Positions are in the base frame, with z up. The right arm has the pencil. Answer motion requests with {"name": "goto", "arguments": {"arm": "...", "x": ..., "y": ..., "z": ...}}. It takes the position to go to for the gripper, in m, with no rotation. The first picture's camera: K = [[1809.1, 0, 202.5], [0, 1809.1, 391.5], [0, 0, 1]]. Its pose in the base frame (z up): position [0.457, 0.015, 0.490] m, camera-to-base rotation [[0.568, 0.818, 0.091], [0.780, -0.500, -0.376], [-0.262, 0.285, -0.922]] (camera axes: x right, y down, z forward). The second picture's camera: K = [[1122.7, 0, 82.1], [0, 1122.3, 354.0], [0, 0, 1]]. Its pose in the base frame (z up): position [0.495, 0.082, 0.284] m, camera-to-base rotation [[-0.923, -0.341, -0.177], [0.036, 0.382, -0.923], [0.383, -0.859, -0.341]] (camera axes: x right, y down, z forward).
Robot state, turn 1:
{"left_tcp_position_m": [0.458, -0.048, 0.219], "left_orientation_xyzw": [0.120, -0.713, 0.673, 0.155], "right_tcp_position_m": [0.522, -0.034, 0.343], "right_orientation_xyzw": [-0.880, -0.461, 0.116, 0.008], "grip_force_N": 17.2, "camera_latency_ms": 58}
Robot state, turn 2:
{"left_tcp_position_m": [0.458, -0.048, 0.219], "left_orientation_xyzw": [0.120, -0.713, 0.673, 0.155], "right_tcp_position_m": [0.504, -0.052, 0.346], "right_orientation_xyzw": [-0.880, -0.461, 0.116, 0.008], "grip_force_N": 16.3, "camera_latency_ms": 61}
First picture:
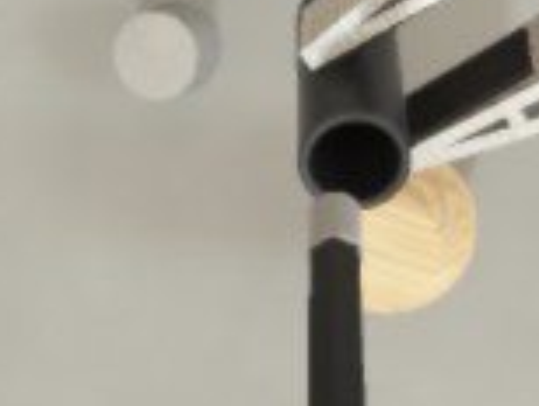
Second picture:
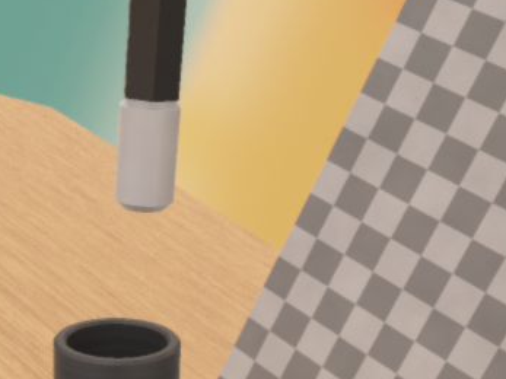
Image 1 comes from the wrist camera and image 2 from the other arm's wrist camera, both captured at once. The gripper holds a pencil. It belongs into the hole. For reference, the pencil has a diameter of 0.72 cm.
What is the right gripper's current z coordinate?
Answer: 0.346

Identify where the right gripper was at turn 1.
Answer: [0.522, -0.034, 0.343]
